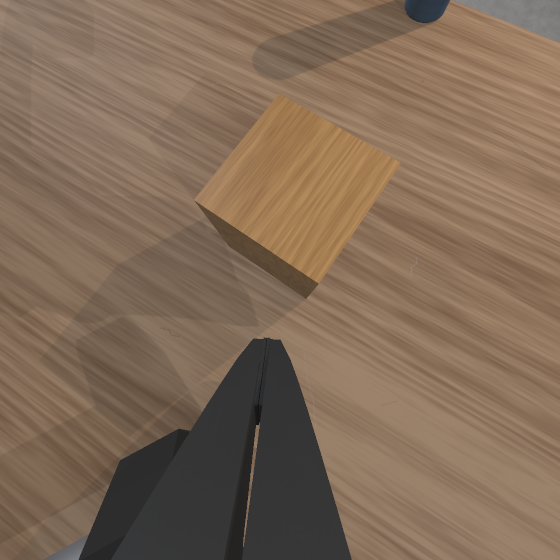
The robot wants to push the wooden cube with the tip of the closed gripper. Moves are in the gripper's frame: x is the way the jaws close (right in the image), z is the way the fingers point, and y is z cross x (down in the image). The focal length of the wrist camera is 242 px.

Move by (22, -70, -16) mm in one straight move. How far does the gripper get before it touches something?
About 43 mm

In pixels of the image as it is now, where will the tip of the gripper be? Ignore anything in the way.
(324, 227)

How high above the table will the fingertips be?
74 mm
